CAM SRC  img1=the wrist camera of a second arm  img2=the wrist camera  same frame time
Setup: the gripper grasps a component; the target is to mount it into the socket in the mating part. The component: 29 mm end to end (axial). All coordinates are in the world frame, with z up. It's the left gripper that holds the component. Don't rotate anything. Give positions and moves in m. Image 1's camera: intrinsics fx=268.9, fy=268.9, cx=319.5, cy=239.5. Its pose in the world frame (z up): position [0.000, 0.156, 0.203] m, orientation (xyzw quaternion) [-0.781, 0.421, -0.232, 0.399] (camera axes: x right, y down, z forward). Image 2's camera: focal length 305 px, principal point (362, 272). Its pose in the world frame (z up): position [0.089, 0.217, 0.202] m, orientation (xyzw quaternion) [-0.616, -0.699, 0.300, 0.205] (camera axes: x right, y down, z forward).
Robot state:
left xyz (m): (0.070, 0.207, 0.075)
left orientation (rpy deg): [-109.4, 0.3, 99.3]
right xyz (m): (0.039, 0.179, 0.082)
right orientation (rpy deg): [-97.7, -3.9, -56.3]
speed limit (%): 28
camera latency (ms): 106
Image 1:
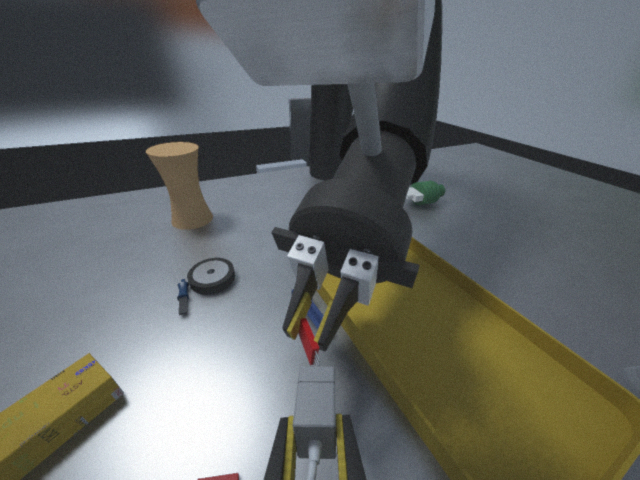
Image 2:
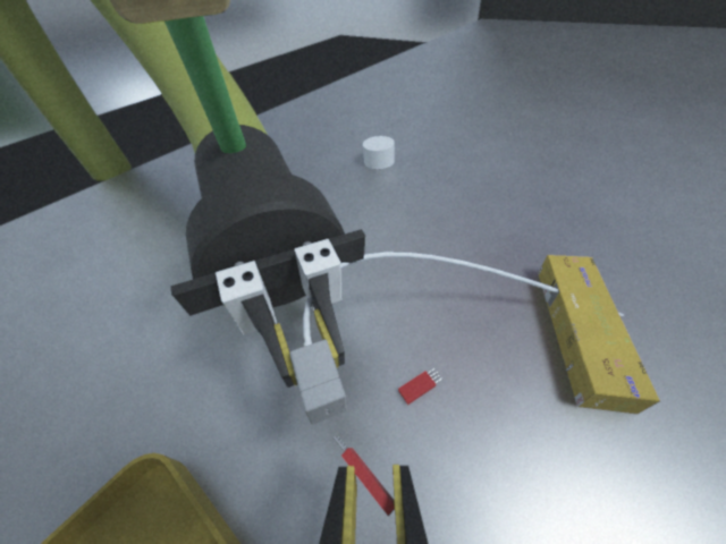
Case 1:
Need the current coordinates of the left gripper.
(0.070, 0.207, 0.075)
